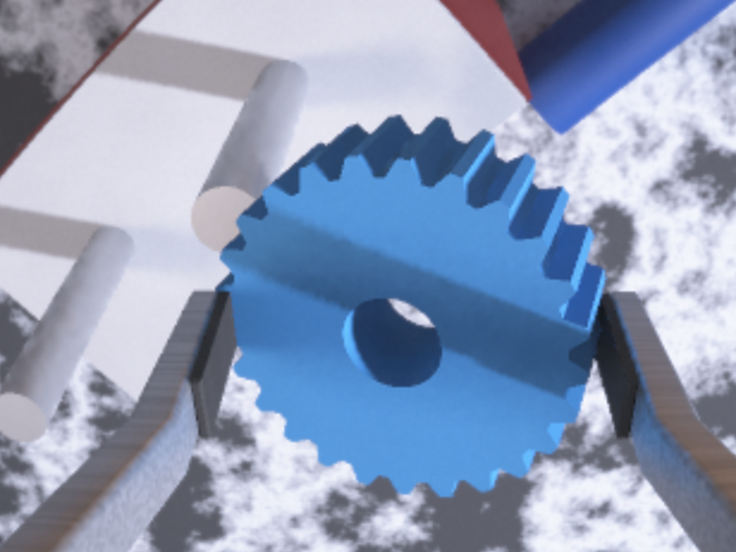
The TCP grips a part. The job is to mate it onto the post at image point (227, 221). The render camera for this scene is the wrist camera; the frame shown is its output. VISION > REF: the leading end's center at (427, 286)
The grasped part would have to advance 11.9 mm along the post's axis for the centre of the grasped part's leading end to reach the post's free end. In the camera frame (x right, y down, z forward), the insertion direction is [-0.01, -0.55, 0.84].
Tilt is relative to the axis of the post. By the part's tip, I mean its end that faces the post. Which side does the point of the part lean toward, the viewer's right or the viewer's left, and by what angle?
The viewer's right, 17°
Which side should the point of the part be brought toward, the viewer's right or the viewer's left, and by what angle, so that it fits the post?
The viewer's left, 17°
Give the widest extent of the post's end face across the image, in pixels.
75
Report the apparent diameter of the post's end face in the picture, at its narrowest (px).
66
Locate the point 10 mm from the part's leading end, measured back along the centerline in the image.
(406, 320)
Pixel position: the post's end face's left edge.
(190, 214)
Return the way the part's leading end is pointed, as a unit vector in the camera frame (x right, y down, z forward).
[0.29, -0.50, 0.82]
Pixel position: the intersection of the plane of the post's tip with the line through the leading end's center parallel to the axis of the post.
(426, 247)
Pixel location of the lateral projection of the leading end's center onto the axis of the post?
(212, 258)
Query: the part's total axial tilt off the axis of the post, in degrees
17
